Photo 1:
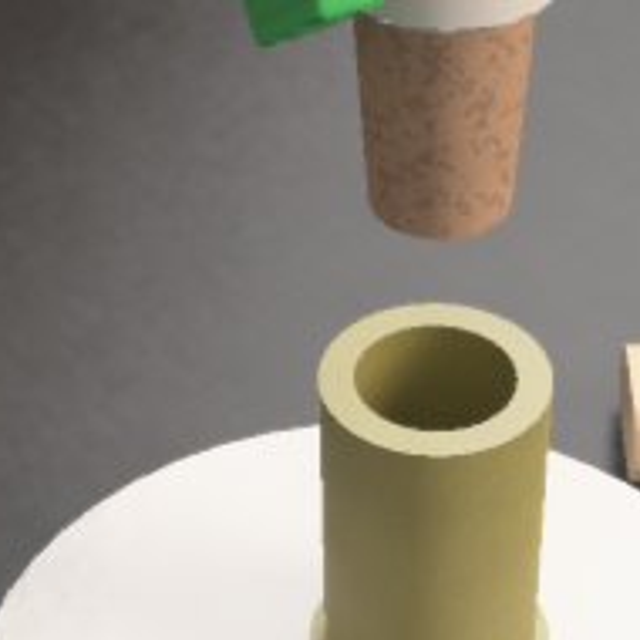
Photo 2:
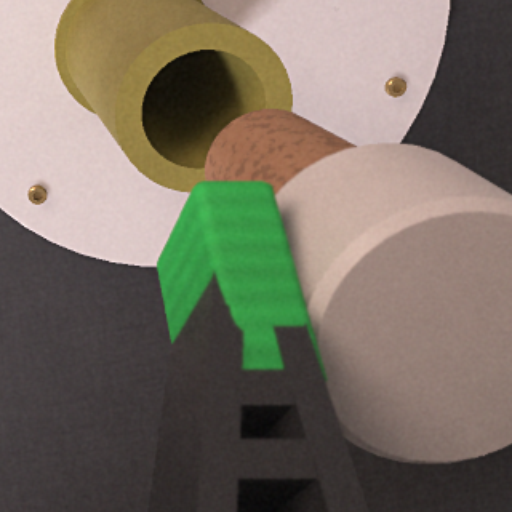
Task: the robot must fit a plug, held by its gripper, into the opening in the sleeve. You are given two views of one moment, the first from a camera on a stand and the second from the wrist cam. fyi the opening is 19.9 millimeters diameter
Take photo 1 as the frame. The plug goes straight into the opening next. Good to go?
Yes. It's lined up and straight, so push it straight in.
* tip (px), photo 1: (439, 196)
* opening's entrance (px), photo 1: (435, 377)
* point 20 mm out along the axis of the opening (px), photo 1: (438, 241)
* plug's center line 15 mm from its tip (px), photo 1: (442, 79)
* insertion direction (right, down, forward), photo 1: [-0.02, 0.65, 0.76]
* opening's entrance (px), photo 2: (203, 110)
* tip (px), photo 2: (265, 166)
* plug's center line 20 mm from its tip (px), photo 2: (332, 228)
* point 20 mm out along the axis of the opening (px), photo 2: (249, 151)
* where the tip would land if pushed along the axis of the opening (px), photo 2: (203, 110)
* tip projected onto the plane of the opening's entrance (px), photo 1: (435, 377)
